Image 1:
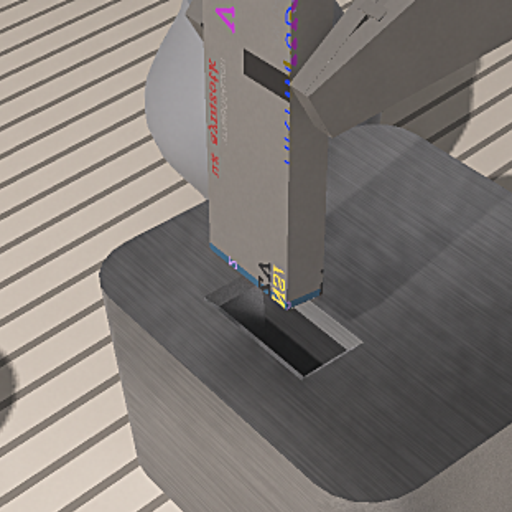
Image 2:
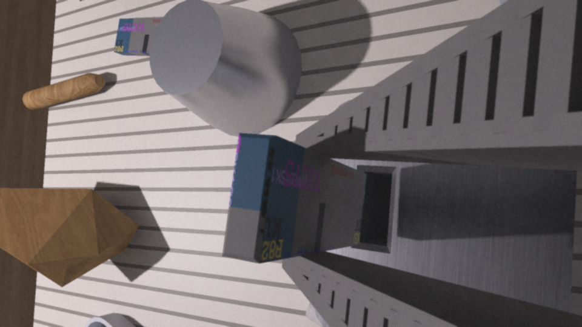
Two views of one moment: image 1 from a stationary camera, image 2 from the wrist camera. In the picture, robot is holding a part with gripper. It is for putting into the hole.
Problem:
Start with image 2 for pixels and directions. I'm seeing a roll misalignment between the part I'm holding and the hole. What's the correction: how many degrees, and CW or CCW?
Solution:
2° CCW
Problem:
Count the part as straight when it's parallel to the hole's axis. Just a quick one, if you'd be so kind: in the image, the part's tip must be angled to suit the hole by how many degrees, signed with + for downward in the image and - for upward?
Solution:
-2°
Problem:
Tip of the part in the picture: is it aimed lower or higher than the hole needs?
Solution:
lower
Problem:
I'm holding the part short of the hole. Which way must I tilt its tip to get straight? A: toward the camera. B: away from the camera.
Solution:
A
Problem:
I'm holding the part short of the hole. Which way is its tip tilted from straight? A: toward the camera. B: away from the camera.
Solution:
B
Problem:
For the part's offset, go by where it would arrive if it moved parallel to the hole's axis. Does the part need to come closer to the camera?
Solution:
Yes.
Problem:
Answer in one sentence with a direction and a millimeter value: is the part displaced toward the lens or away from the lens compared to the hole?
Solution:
It is displaced 2.8 mm away from the lens.
